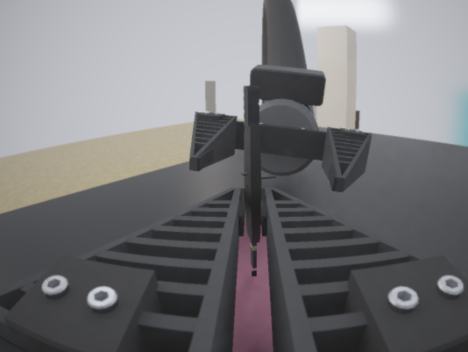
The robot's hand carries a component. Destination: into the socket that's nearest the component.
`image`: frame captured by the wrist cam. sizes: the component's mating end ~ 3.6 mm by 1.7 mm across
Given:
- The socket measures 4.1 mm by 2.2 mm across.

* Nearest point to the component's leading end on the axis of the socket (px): [254, 266]
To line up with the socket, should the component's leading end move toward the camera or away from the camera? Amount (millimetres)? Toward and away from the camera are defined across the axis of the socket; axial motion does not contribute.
Toward, 0.1 mm
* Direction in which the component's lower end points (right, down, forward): [0.01, 0.97, 0.23]
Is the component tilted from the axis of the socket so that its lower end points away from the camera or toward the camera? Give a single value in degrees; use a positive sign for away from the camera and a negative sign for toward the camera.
0
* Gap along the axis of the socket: 4.1 mm
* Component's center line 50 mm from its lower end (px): [251, 150]
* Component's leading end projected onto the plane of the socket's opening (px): [253, 273]
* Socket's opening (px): [254, 273]
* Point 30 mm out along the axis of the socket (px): [253, 212]
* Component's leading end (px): [253, 266]
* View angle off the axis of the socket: 50°
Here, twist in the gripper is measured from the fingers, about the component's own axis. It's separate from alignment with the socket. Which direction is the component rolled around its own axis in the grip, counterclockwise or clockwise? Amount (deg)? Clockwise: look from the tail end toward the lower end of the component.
Unclear from this view: somewhere between 2° counterclockwise and 47° counterclockwise. A closer look or another angle would help.
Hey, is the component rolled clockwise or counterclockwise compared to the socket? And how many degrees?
Hard to tell from this view: probably between 18° clockwise and 27° counterclockwise. I'd look again from closer, or from another side.
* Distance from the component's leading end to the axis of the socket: 0.2 mm
